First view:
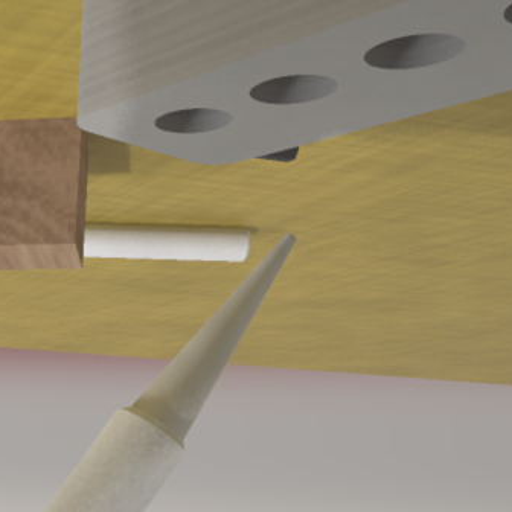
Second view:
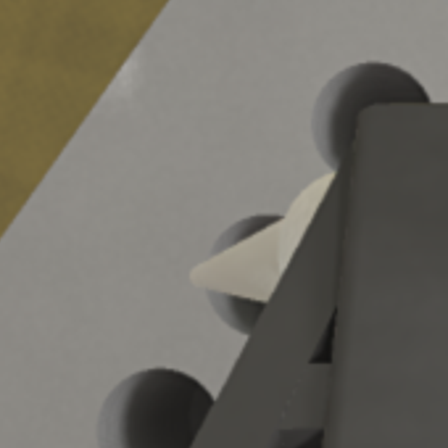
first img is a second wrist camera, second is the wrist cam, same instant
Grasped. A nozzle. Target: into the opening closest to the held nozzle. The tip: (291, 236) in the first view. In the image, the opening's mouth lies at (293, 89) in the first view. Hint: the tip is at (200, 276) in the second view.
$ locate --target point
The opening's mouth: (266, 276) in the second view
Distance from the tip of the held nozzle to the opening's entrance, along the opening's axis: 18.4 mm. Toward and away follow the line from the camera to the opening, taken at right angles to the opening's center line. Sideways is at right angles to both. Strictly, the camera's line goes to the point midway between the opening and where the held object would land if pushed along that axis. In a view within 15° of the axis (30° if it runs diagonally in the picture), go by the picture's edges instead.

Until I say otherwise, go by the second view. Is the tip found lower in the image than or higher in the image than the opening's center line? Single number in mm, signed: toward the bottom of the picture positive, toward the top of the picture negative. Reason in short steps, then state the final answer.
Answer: Tip at (200, 276), opening at (266, 276)
Gap along the axis ≈ 18.4 mm
Pushed straight in, it lands at (257, 283)
Its miss has a component of 7.0 px toward the bottom of the picture
Scale that way ≈ 11.91 px/mm
Offset = 7.0 / 11.91 = 0.6 mm
=> 0.6

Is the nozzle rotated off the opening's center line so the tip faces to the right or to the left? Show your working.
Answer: Tip at (200, 276)
10 mm back along its center line: (247, 269)
If it were straight, that would be at (163, 272)
The difference has a component of 78.2 px to the right
At about 14.51 px/mm, that's 78.2 / 14.51 = 5.4 mm
Its rear end leans asin(5.4 / 10) = 33° that way, so its tip points to the left
=> Left

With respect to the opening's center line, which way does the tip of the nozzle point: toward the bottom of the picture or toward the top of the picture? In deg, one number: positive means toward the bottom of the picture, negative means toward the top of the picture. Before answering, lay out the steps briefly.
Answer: Tip at (200, 276)
10 mm back along its center line: (247, 269)
If it were straight, that would be at (163, 272)
The difference has a component of 3.1 px toward the top of the picture
At about 14.41 px/mm, that's 3.1 / 14.41 = 0.2 mm
Its rear end leans asin(0.2 / 10) = 1° that way, so its tip points toward the bottom of the picture
=> 1
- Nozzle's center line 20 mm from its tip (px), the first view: (197, 367)
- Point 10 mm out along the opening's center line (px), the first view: (287, 170)
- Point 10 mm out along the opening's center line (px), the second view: (238, 272)
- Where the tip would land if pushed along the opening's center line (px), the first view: (300, 88)

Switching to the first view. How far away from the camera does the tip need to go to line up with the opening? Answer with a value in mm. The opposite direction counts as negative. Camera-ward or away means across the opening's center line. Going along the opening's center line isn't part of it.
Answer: 0.3

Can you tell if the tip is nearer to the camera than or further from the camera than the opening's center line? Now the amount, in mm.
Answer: 0.3 mm nearer
